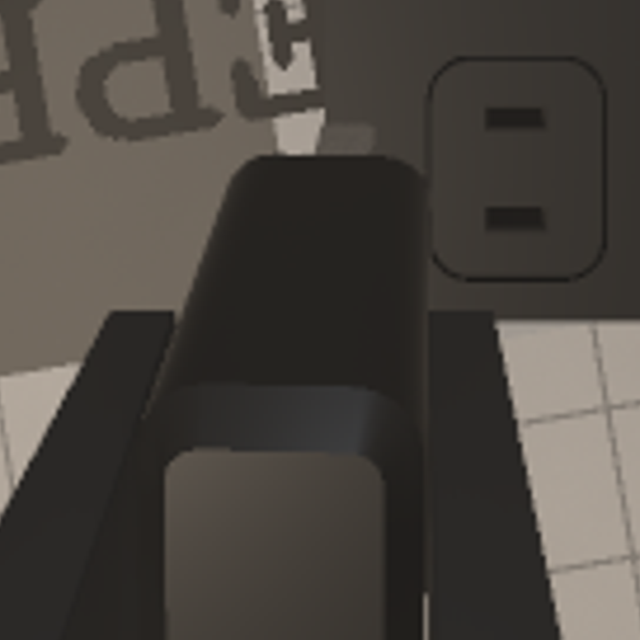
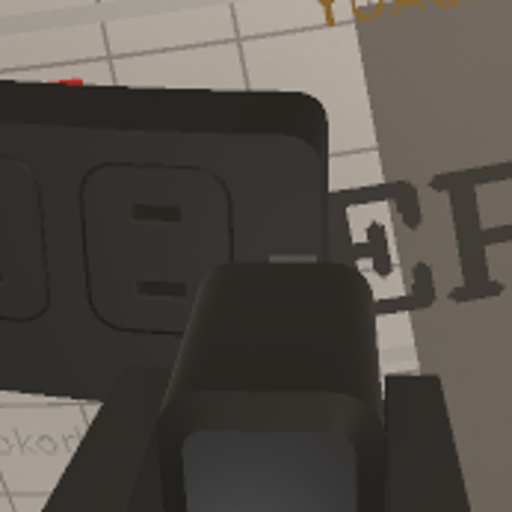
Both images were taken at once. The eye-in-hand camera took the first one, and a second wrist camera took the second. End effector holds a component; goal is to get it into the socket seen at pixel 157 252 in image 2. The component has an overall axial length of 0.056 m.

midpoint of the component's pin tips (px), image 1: (347, 182)
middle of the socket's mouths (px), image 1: (516, 168)
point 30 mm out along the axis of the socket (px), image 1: (544, 311)
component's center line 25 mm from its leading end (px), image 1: (324, 322)
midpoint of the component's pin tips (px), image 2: (294, 300)
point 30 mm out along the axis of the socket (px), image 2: (111, 350)
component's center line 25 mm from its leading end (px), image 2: (286, 384)
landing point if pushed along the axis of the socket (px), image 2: (298, 273)
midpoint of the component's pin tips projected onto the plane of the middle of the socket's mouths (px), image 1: (351, 148)
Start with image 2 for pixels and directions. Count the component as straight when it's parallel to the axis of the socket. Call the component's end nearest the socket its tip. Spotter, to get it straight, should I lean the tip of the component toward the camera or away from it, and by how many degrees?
Toward the camera, 4°
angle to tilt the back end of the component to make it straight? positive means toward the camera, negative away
-4°
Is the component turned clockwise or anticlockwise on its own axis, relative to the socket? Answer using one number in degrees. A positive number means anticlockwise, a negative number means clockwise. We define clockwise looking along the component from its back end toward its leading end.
0
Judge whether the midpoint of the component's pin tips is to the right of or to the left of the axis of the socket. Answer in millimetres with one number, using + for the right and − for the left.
21
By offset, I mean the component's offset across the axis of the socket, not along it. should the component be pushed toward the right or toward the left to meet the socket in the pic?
toward the left
